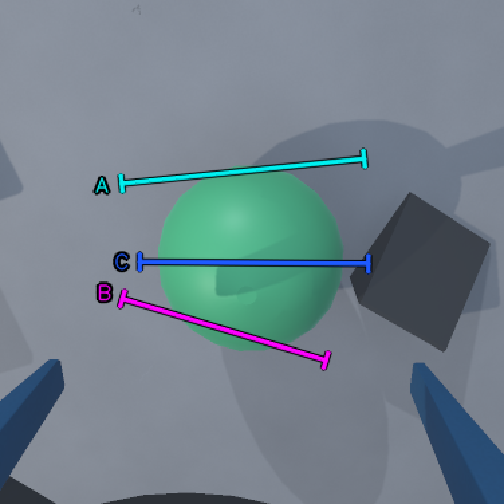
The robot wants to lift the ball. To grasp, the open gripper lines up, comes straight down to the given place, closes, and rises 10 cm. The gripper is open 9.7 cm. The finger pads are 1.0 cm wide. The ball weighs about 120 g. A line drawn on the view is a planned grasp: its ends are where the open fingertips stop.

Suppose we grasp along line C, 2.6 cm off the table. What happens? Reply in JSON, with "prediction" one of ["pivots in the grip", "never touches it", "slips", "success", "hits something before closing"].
{"prediction": "success"}
